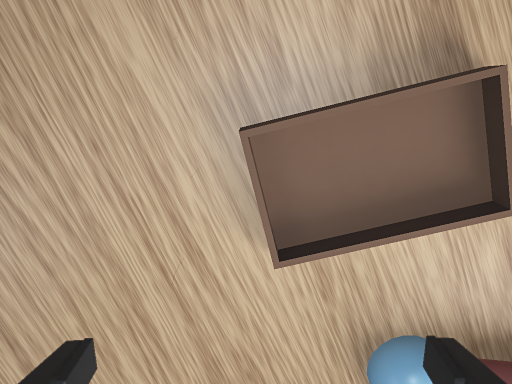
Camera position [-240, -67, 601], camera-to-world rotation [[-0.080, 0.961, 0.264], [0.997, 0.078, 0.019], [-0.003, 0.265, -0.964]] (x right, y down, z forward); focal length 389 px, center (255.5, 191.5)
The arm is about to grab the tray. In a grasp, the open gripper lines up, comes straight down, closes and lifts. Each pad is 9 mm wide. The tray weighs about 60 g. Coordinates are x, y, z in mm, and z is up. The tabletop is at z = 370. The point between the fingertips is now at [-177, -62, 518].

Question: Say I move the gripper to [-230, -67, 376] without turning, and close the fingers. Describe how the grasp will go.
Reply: A finger hits the tray on the way in.
